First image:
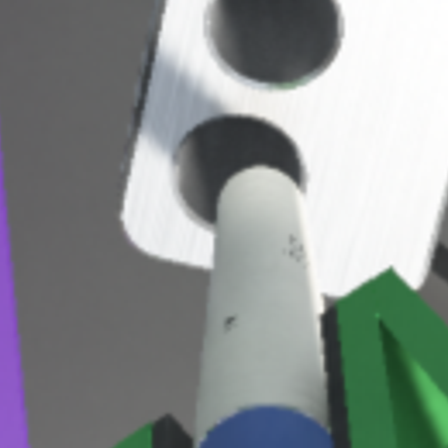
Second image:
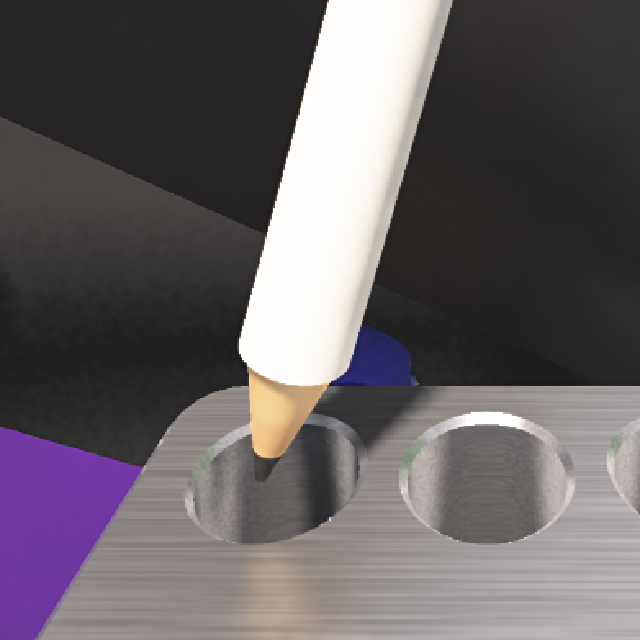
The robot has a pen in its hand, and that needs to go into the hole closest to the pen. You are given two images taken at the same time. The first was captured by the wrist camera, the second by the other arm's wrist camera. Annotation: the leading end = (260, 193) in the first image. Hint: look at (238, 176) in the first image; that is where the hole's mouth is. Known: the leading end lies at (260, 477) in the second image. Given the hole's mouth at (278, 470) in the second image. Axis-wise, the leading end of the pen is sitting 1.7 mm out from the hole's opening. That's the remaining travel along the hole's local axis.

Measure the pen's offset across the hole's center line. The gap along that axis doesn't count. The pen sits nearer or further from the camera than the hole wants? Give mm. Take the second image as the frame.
Nearer, 2.6 mm.
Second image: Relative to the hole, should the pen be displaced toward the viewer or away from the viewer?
Away from the viewer
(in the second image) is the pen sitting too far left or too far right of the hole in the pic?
too far left
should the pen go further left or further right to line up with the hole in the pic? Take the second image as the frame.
further right
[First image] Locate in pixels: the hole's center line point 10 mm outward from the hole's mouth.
(237, 212)
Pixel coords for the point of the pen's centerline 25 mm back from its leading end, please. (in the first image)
(261, 229)
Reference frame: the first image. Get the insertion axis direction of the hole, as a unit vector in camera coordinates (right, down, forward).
[0.12, -0.26, 0.96]
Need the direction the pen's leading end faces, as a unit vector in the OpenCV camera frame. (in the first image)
[0.12, 0.02, 0.99]
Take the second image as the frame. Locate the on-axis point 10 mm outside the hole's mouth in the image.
(273, 378)
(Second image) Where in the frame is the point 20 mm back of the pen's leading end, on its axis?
(314, 281)
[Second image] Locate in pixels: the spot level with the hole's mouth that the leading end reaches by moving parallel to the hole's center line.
(261, 494)
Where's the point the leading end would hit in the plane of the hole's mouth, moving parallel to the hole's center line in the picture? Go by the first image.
(260, 187)
